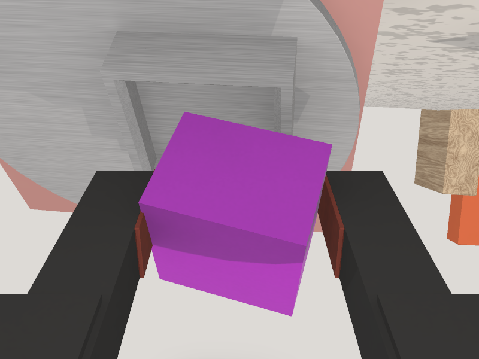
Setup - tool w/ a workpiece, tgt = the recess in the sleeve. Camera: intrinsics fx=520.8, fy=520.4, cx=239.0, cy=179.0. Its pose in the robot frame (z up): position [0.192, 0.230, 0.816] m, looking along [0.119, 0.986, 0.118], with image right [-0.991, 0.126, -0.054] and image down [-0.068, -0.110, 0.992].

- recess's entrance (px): x=204, y=140
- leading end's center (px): x=254, y=174
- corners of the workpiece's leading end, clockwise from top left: x=184, y=111, x=332, y=144, x=314, y=227, x=194, y=197
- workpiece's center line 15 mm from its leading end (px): x=235, y=228
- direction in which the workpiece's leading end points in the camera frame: [0.29, -0.77, 0.57]
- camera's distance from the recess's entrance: 13.2 cm
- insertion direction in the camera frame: [0.13, -0.79, 0.60]
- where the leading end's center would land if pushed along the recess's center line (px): x=260, y=133
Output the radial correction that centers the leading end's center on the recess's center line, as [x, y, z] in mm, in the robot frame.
[14.1, 2.8, 2.7]
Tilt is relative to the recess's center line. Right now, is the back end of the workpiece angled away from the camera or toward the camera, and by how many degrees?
Away from the camera, 2 degrees
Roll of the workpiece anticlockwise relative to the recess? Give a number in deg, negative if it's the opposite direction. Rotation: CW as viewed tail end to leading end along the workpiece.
-3
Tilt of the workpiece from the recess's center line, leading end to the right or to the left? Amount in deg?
9 degrees right
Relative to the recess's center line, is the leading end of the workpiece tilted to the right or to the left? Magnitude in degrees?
9 degrees right
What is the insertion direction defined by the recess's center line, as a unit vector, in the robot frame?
[0.00, 0.69, -0.72]
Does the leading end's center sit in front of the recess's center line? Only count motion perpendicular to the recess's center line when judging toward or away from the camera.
yes
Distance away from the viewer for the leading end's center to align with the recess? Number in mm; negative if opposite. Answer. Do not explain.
6.4
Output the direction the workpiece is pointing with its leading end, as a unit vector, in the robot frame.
[-0.17, 0.69, -0.71]
